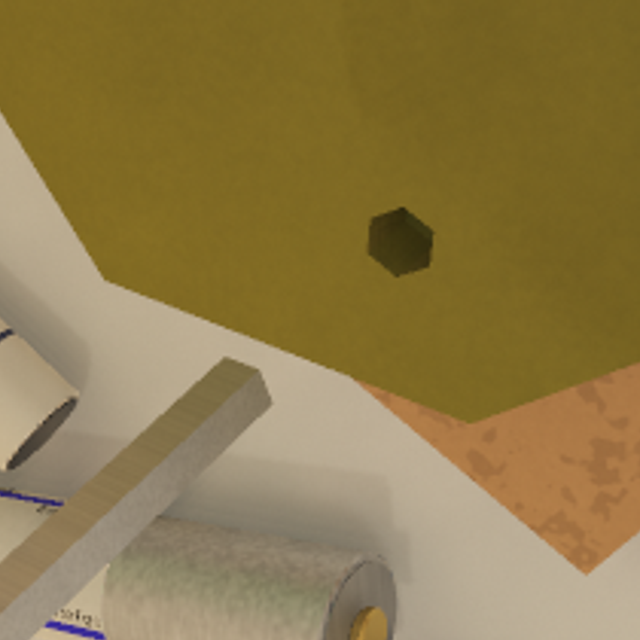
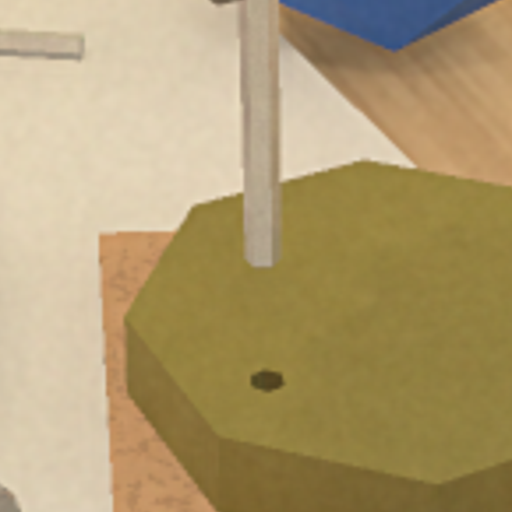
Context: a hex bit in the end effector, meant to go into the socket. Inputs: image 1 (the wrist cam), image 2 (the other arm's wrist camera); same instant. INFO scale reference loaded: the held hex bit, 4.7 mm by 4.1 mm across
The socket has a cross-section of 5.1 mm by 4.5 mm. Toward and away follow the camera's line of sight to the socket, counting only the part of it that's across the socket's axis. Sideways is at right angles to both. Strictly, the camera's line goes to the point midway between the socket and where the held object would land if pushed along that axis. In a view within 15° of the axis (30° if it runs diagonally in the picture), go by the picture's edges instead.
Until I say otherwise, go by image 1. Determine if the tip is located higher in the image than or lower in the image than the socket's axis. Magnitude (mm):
Lower, 0.5 mm

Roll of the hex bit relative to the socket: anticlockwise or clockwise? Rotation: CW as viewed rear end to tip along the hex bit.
Anticlockwise

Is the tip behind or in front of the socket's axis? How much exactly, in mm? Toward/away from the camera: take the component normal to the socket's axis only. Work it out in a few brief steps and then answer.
Image 1: tip at (241, 388), socket at (399, 242)
Image 2: tip at (263, 259), socket at (267, 380)
Let g be the gap along the axis, d the offset away from image 1's camera, and s the offset downward in image 1
s ≈ 0.5 mm
In image 1 it looks 12.2 mm out along the axis: 0.57 g + 0.82 d = 12.2
In image 2 it looks 15.5 mm out along the axis: 0.79 g + 0.04 d - 0.61 s = 15.5
Solving: g = 20.0 mm, d = 1.0 mm
Answer: Behind, 1.0 mm

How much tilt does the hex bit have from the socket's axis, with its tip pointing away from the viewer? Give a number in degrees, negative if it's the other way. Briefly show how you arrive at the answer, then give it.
Tip at (241, 388)
20 mm back along its center line: (52, 565)
If it were straight, that would be at (50, 549)
The difference has a component of 9.5 px away from the viewer
At about 11.98 px/mm, that's 9.5 / 11.98 = 0.8 mm
Its rear end leans asin(0.8 / 20) = 2° that way, so its tip points toward the viewer
Answer: -2

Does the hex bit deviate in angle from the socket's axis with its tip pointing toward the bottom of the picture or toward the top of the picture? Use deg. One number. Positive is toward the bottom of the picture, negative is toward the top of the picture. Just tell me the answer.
-2
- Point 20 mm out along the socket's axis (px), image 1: (244, 373)
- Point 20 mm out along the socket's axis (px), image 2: (271, 257)
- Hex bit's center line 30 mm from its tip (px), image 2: (259, 49)
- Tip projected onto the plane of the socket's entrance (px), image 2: (259, 382)
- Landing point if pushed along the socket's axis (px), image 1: (395, 257)

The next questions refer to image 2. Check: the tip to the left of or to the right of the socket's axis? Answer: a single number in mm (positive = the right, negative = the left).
-1.0

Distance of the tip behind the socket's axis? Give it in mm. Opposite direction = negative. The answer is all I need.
-0.5

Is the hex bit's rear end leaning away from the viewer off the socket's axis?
No

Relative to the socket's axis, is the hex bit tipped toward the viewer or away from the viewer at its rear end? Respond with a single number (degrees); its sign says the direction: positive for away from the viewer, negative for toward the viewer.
-2
